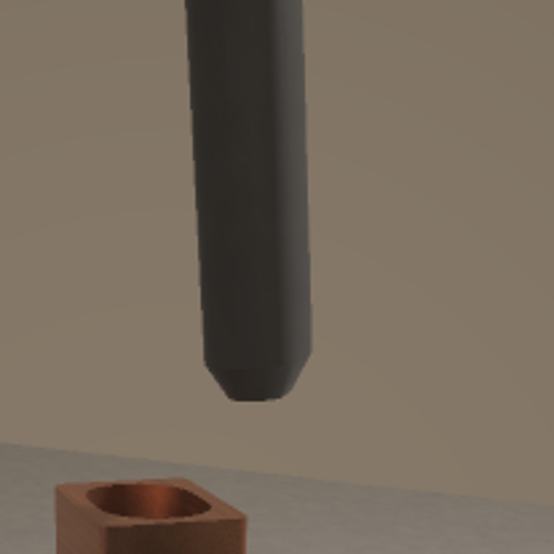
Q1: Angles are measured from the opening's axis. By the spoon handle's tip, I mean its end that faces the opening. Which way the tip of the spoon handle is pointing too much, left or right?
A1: It points too much to the right.
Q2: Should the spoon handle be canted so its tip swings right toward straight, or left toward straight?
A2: Left
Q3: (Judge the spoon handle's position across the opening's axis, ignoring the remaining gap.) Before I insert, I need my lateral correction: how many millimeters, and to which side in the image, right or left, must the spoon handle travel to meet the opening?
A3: 12.4 mm, left
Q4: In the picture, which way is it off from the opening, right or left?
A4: right
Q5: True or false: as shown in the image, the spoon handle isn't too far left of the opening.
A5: True
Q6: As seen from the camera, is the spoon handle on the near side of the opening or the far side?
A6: far
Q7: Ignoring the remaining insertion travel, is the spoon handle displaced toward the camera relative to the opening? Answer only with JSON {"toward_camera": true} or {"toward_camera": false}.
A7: {"toward_camera": false}
